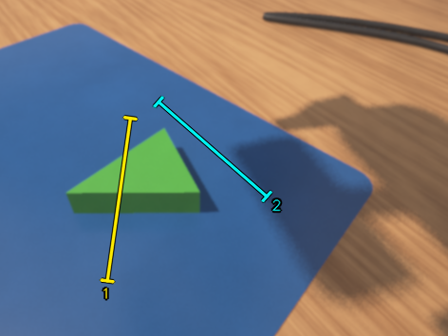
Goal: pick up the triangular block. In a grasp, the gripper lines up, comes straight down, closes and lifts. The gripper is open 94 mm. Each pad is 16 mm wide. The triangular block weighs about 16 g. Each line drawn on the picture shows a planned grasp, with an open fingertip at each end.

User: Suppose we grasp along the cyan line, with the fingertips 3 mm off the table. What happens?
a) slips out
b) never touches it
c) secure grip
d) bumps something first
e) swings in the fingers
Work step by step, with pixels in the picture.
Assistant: Open fingertips: (158, 101) and (266, 196)
Way in: clear.
Between the pads: nothing. They close 10 mm to the side of it.
Answer: b
